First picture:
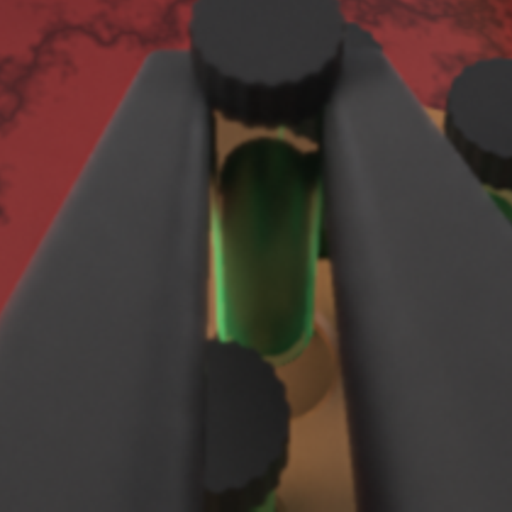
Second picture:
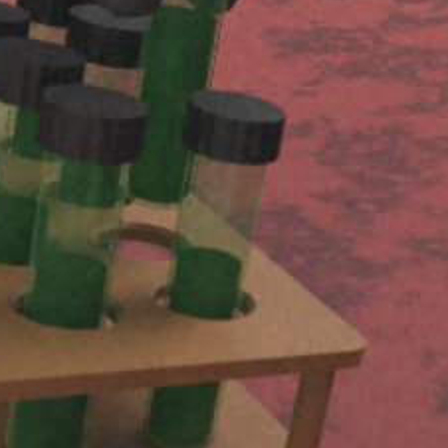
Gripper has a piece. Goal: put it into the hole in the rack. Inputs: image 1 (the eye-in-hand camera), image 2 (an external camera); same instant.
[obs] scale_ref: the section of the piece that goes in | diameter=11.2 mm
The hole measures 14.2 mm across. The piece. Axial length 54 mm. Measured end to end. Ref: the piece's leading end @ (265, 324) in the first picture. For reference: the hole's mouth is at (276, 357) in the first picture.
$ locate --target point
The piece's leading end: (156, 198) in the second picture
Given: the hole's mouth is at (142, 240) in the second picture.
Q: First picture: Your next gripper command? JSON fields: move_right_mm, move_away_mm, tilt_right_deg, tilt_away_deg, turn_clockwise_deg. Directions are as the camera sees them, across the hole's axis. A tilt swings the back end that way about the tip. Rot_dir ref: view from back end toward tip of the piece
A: {"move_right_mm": 1.3, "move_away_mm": -0.2, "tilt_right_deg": 0, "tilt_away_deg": 0, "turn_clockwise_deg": 0}
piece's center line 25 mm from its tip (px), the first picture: (266, 202)
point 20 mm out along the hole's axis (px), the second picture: (161, 121)
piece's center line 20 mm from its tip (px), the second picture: (175, 76)
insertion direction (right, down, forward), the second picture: [-0.23, 0.91, 0.35]
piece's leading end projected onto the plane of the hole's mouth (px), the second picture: (149, 240)
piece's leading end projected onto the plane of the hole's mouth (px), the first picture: (265, 355)

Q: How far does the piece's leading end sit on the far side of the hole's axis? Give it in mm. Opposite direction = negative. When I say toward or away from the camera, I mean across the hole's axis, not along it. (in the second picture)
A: 0.8

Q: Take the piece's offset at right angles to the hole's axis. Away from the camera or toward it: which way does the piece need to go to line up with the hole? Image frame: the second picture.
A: toward
